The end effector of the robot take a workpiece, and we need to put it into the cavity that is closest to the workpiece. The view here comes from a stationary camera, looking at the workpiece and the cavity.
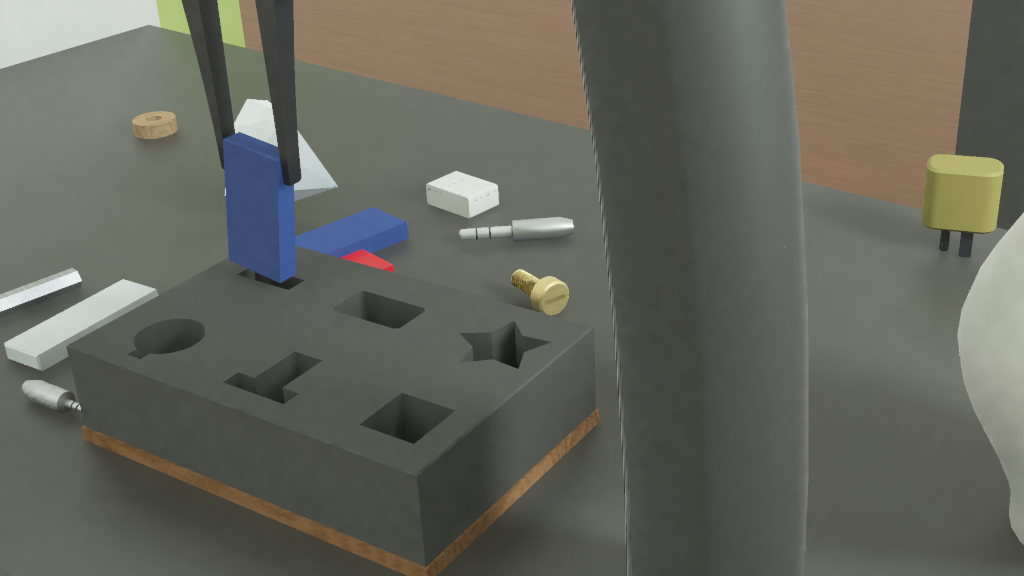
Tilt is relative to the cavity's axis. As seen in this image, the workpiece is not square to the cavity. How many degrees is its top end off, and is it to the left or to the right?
6 degrees, to the right
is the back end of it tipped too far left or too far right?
right
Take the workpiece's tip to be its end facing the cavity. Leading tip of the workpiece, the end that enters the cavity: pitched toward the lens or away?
Away
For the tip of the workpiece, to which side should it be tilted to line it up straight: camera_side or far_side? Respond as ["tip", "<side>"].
["tip", "camera_side"]
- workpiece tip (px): (262, 268)
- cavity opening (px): (270, 277)
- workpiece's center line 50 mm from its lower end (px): (258, 171)
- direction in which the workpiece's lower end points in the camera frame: [-0.07, 0.85, 0.52]
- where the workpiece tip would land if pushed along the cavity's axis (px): (263, 278)
